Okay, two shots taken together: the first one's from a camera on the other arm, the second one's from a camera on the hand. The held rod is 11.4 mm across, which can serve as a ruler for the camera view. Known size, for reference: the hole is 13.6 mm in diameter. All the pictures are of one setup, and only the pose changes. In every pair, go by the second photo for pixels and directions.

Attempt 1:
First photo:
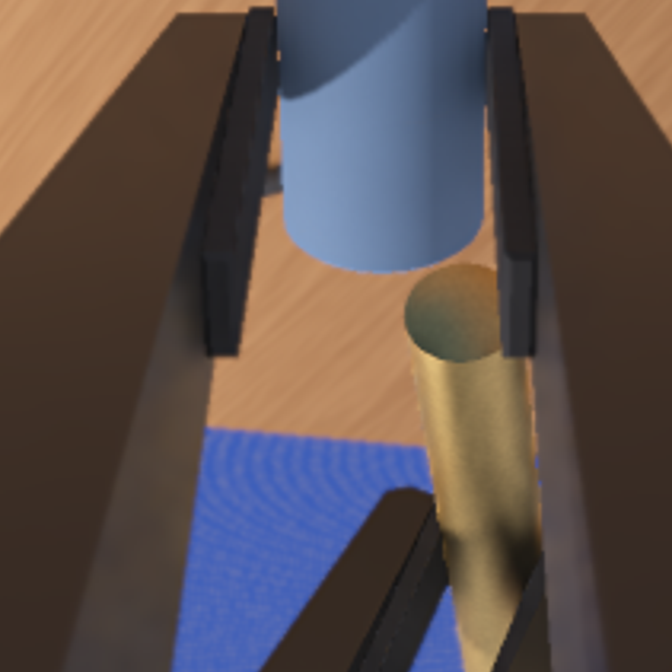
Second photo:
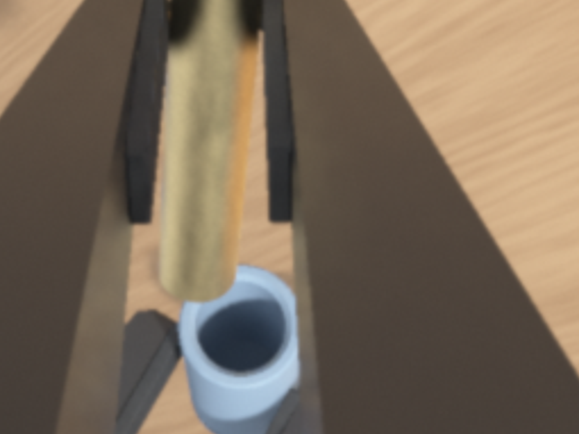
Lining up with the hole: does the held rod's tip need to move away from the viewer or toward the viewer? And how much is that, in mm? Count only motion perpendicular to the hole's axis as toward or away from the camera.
Toward, 5 mm

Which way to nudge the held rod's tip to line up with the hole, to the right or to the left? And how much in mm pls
Right, 6 mm
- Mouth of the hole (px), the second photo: [240, 324]

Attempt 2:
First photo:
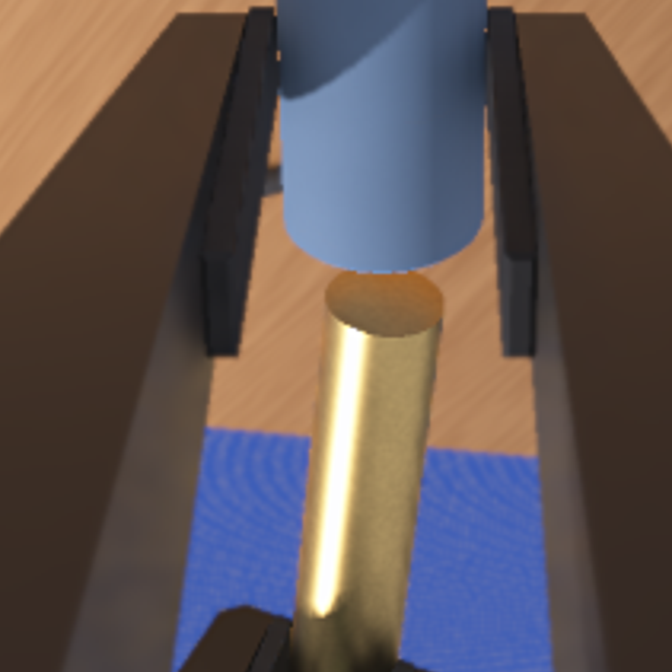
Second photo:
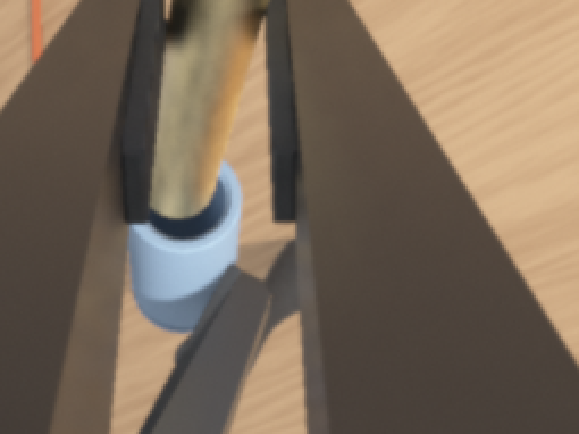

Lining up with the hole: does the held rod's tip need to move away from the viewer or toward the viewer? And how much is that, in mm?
Away, 1 mm

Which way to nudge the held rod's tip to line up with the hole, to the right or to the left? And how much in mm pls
Right, 1 mm
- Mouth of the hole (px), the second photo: [183, 196]

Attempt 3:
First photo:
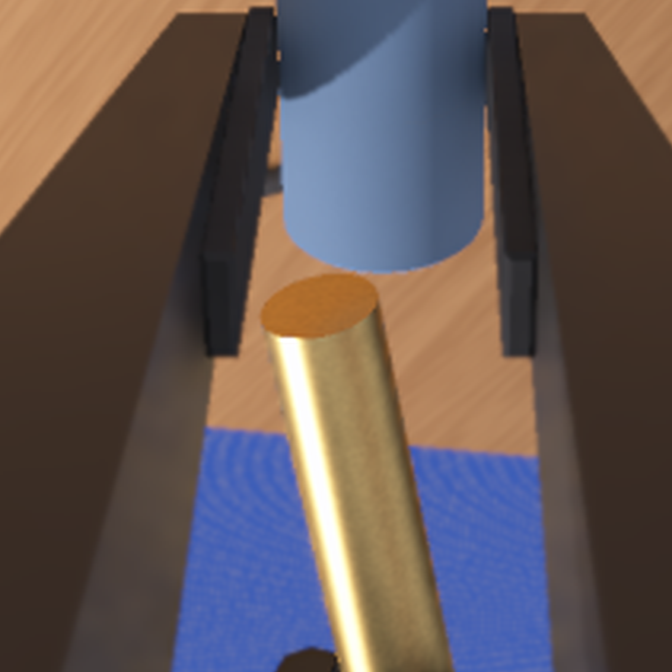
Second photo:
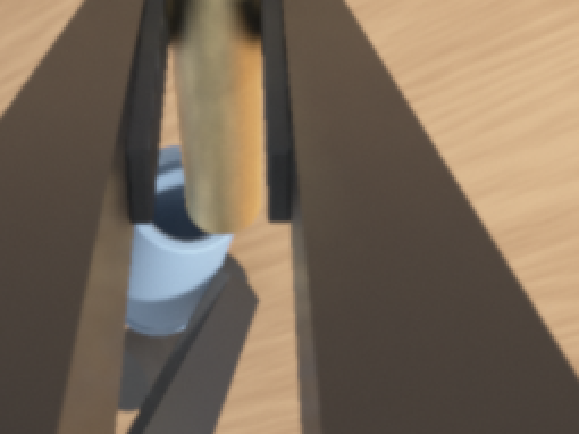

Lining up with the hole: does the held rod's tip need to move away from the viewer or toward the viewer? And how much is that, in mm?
Away, 3 mm

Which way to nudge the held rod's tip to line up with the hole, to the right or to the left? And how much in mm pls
Left, 6 mm
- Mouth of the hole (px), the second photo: [185, 196]

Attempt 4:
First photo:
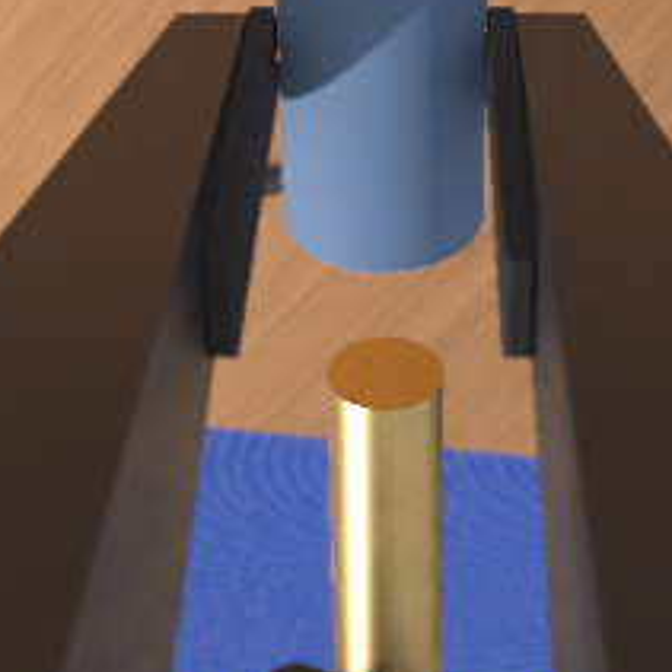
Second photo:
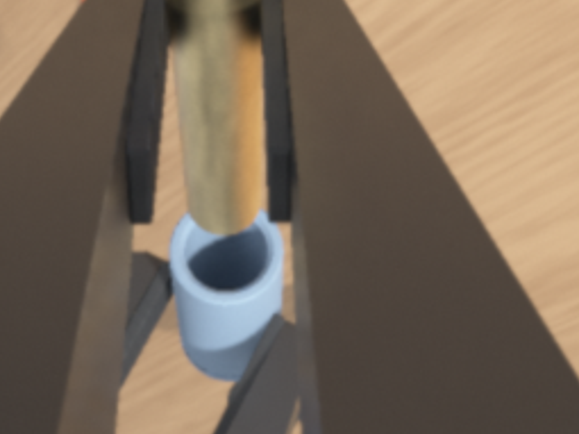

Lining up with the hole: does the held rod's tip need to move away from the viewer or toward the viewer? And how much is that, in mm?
0 mm

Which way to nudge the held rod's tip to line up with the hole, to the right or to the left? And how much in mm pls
0 mm
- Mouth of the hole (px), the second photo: [226, 248]

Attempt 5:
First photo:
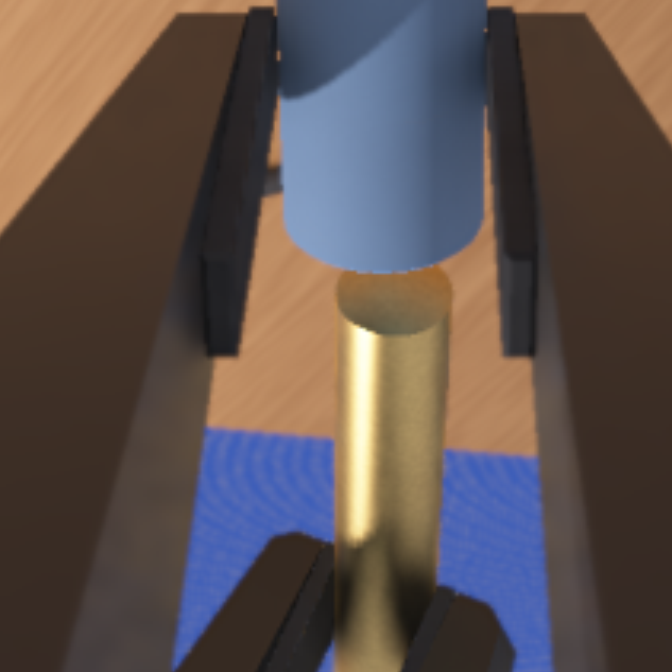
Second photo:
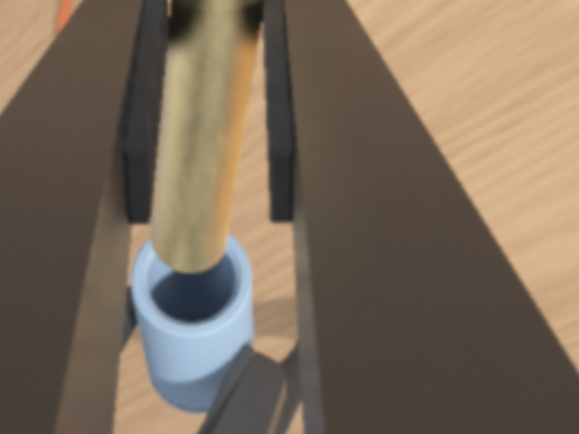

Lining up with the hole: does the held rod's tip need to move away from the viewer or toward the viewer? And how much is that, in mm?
Toward, 2 mm

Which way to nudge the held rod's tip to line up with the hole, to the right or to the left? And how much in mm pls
0 mm
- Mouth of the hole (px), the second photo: [191, 276]

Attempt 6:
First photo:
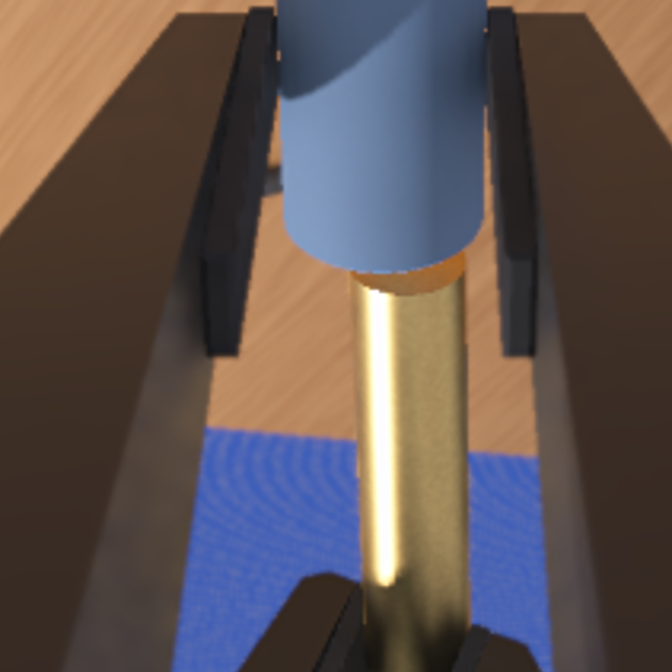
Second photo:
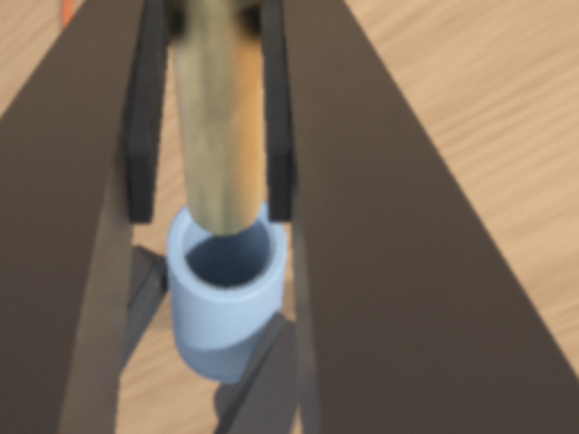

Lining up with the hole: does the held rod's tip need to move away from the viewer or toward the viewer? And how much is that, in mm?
Toward, 4 mm

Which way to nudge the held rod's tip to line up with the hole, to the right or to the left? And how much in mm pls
0 mm
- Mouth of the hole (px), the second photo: [226, 243]
